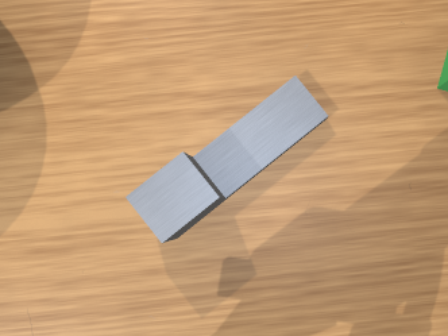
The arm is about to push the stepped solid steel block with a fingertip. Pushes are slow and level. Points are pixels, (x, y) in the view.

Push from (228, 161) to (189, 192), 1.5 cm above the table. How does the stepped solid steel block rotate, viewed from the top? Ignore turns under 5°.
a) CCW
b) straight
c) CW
b

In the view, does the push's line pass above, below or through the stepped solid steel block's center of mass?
Through it
